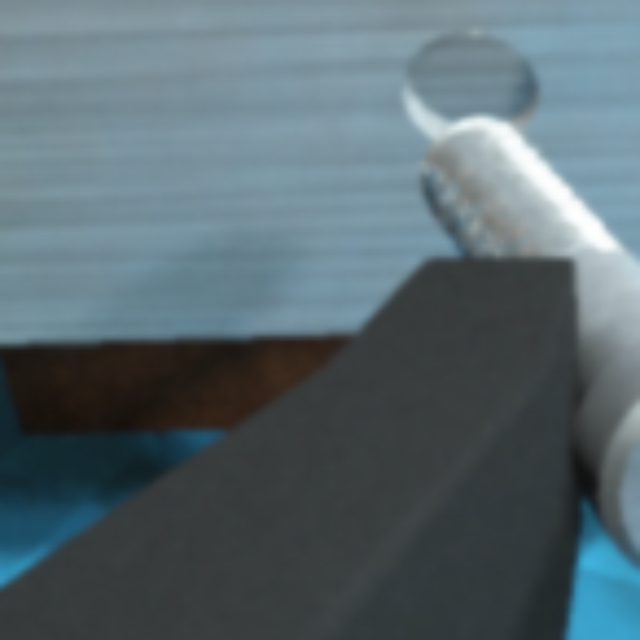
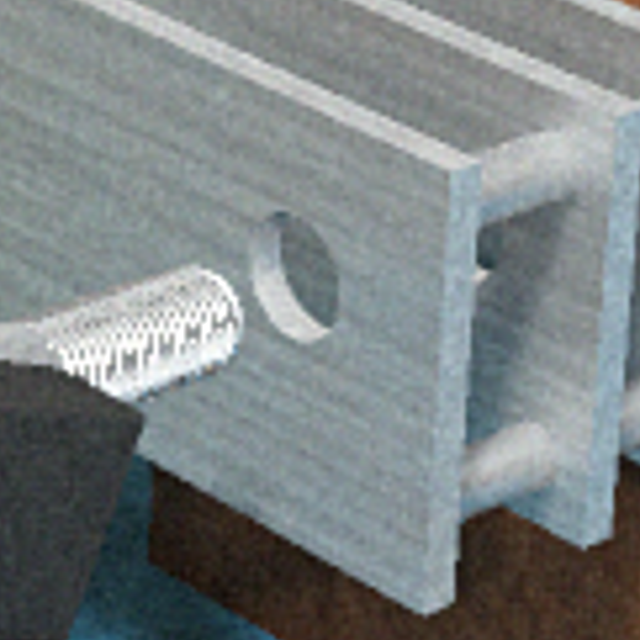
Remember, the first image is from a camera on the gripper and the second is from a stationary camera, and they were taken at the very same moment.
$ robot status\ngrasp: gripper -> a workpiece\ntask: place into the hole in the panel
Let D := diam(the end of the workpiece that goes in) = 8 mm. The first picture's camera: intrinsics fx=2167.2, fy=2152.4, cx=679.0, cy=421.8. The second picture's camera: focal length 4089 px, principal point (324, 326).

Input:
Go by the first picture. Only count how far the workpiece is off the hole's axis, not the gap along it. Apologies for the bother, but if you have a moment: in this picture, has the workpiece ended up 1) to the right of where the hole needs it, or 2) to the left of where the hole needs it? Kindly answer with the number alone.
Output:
1

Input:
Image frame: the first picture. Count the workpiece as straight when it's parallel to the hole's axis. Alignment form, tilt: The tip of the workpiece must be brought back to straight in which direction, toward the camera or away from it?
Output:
The tip must be brought back 17° toward the camera.

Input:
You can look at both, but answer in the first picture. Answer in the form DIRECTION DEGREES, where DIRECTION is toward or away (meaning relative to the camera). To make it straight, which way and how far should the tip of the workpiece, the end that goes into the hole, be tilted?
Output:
toward 17

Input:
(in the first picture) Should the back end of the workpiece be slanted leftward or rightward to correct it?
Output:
It should be slanted leftward.

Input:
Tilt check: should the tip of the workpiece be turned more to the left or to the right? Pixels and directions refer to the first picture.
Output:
right

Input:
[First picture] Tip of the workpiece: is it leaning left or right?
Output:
Left.
